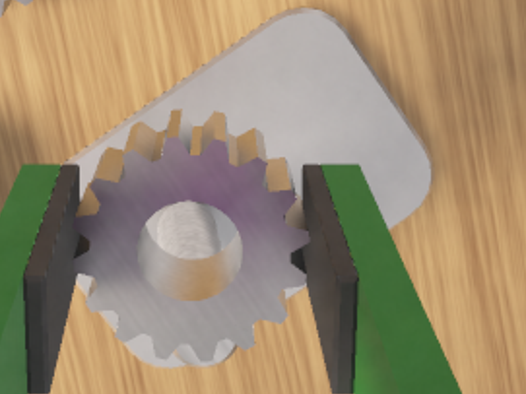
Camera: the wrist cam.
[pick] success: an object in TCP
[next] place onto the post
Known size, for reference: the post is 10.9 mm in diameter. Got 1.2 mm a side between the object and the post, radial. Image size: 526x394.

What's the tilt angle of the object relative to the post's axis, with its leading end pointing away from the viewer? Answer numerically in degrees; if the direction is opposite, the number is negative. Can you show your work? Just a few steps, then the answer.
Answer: If it were straight, the object would be seen about 22° from end-on
It's seen about 21° from end-on
Its tail end leans 22 - 21 = 1° toward the viewer, so its leading end points away from the viewer
=> 1
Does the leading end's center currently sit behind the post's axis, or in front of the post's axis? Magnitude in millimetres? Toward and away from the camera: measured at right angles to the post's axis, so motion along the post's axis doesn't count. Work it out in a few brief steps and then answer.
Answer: Leading end at (192, 214), post at (204, 336)
Gap along the axis ≈ 4.0 mm
Pushed straight on, it lands at (190, 203)
Its miss has a component of 133.2 px toward the viewer
Scale that way ≈ 6.49 px/mm
Offset = 133.2 / 6.49 = 20.5 mm
=> in front, 20.5 mm
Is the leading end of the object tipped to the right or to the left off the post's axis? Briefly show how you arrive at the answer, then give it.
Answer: Leading end at (192, 214)
10 mm back along its center line: (190, 242)
If it were straight, that would be at (197, 242)
The difference has a component of 7.3 px to the left
At about 7.78 px/mm, that's 7.3 / 7.78 = 0.9 mm
Its tail end leans asin(0.9 / 10) = 5° that way, so its leading end points to the right
=> right
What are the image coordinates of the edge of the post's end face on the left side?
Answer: (173, 342)
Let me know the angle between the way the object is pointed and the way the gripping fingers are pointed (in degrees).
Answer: 3°
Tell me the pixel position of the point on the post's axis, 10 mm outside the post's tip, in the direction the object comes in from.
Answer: (210, 372)
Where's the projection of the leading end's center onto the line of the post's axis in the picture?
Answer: (206, 350)
